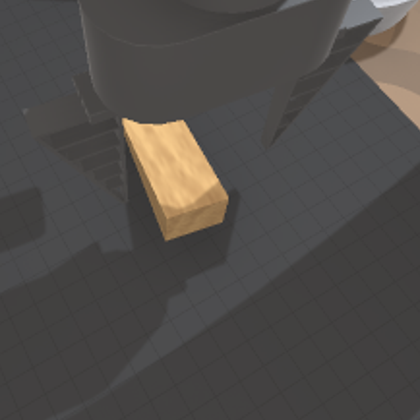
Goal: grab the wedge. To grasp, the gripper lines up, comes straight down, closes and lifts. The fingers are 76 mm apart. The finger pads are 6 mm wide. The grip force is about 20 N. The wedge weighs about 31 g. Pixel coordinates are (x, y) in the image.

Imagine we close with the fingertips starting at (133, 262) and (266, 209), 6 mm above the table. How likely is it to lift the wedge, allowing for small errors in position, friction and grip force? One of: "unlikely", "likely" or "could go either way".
unlikely
